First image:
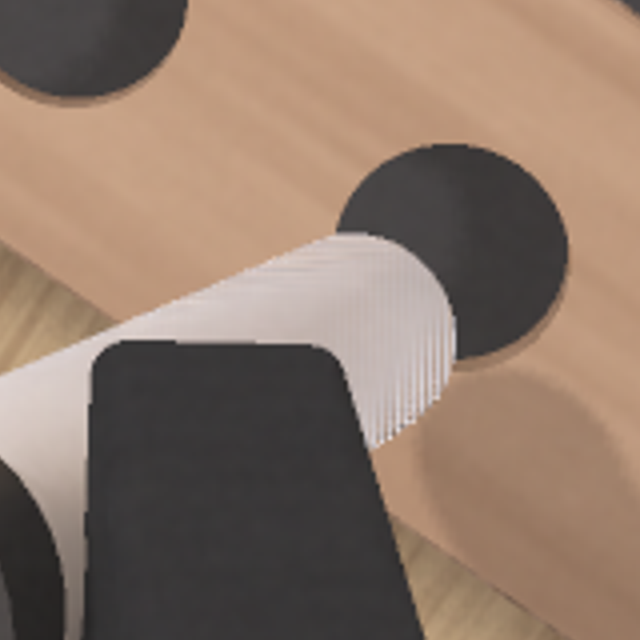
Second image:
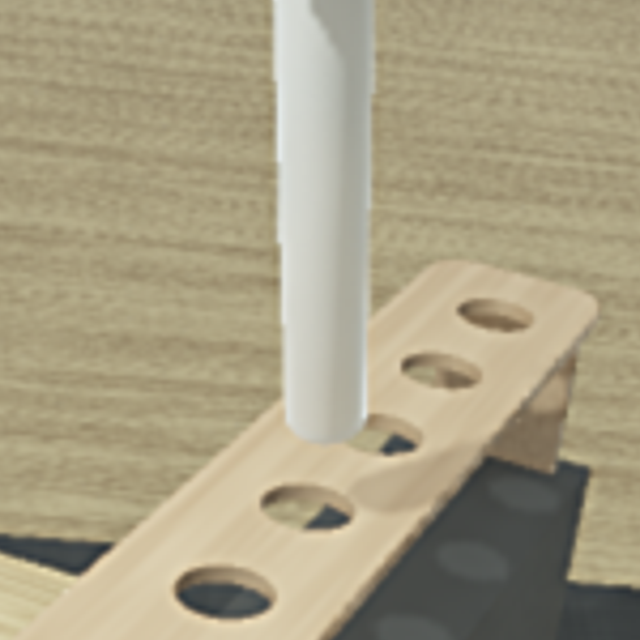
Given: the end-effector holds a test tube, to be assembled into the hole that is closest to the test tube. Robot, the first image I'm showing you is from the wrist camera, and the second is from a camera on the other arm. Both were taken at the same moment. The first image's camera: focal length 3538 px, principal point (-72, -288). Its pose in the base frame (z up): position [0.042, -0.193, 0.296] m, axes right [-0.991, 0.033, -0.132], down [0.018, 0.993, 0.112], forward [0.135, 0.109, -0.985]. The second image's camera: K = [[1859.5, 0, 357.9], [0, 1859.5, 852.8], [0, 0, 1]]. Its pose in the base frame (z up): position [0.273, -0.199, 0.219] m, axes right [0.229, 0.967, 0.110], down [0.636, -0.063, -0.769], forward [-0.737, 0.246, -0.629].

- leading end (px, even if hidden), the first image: (359, 332)
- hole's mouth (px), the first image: (451, 258)
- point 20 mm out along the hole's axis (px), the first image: (455, 356)
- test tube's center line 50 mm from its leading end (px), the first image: (84, 486)
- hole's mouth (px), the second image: (308, 507)
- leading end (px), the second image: (325, 420)
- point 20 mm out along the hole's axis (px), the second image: (321, 378)
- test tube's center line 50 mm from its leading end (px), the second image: (324, 82)
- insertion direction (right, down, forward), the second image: [-0.11, 0.77, 0.63]
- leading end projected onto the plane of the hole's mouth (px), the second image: (314, 525)
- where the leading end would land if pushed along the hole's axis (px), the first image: (363, 255)
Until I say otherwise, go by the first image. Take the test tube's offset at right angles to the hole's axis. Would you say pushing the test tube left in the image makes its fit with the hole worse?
Yes
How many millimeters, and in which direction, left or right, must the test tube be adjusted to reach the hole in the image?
5.2 mm, right
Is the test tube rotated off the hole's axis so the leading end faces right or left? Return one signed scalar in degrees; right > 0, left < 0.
13
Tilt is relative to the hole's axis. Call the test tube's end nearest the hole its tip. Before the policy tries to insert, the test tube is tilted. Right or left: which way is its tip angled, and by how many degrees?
Right, 13 degrees
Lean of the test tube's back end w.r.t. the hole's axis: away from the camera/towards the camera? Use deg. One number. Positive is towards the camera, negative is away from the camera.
9
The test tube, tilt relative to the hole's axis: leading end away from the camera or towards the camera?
away
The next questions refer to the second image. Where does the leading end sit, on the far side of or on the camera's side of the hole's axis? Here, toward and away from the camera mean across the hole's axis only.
camera's side
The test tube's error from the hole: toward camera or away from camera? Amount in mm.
Toward camera, 5.1 mm.
